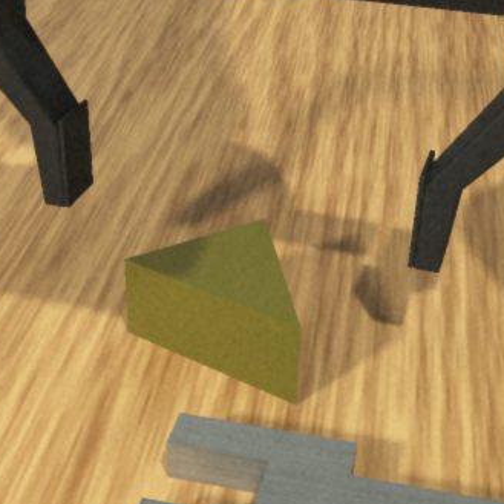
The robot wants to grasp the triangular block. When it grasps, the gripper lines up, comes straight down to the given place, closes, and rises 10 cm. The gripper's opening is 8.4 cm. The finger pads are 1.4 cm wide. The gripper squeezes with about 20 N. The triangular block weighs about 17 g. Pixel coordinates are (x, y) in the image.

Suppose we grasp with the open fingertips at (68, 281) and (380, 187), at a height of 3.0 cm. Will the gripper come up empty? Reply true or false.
true
